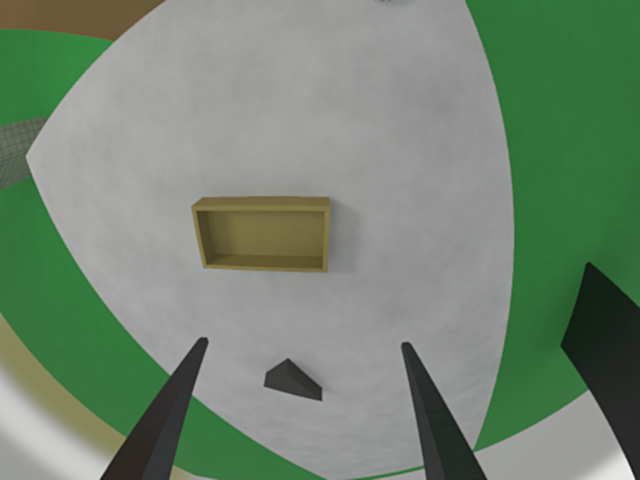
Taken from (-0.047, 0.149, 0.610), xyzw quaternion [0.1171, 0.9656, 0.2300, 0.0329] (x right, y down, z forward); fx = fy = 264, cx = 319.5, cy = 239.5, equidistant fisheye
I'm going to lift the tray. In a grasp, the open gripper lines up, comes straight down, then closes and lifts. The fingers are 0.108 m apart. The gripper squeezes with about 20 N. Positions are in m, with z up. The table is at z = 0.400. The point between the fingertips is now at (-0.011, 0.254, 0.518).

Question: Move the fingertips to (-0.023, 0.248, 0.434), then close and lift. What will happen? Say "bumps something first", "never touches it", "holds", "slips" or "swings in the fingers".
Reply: never touches it

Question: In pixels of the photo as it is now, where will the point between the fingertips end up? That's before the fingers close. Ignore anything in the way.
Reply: (322, 255)

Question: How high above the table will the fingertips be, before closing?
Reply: 0.034 m

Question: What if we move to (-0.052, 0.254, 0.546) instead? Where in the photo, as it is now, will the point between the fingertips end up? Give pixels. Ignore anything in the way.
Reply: (389, 378)

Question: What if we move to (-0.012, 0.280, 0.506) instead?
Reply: (317, 358)

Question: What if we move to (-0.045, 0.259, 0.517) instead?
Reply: (366, 341)

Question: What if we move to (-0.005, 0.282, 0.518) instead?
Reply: (306, 375)
